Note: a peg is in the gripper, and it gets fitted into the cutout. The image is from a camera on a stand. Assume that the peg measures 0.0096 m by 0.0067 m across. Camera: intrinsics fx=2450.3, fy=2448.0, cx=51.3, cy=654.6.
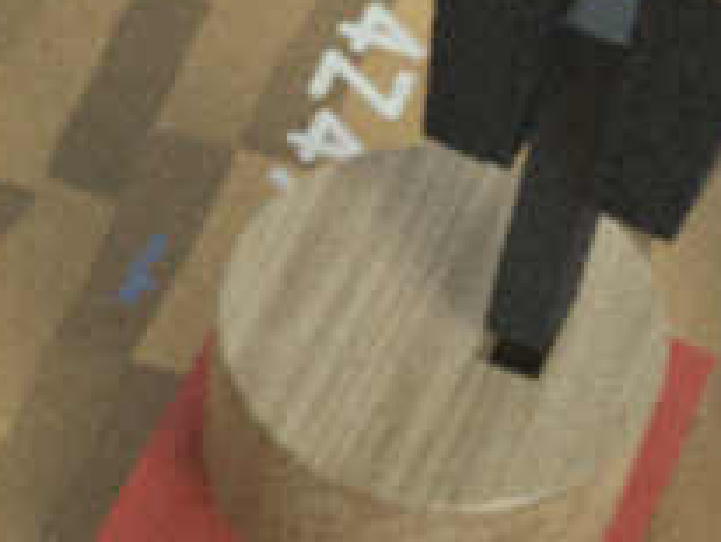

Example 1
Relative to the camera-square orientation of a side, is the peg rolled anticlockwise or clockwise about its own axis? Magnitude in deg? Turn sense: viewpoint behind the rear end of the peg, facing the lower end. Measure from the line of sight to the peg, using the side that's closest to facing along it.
13.2° clockwise
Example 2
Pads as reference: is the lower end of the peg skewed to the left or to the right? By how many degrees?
3.4° right
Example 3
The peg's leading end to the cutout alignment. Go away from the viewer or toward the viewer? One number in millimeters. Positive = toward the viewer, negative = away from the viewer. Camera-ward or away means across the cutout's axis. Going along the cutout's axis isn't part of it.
1.0
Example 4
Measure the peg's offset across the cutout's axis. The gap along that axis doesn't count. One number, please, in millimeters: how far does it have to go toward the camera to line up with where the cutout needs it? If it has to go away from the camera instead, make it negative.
+1.0 mm
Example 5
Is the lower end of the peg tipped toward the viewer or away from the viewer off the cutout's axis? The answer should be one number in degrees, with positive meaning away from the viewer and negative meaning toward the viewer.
-13.8
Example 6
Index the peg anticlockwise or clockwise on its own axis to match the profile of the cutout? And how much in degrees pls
4.8° anticlockwise
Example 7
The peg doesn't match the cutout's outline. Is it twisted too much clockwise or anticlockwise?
clockwise
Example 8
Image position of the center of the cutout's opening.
[522, 336]
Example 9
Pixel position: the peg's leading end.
[529, 315]
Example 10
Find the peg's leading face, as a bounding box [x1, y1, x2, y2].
[482, 280, 575, 352]
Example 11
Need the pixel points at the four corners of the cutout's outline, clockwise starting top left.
[508, 291], [569, 313], [537, 382], [475, 358]
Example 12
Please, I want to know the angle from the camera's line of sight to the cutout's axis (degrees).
37.7
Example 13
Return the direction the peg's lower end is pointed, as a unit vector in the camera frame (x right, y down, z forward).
[-0.06, 0.67, 0.74]
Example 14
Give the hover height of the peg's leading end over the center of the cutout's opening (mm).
2.4
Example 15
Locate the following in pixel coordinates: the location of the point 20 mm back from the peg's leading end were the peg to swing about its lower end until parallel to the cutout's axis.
[563, 192]
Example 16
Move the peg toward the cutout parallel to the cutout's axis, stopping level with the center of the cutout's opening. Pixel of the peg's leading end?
[525, 329]
